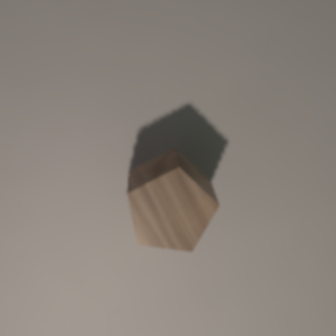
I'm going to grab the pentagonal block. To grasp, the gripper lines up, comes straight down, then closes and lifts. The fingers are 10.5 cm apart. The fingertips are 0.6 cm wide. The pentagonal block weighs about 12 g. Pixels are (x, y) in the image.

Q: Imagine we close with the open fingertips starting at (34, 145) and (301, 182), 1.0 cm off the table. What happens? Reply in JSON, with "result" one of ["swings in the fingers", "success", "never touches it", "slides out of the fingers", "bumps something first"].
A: {"result": "slides out of the fingers"}
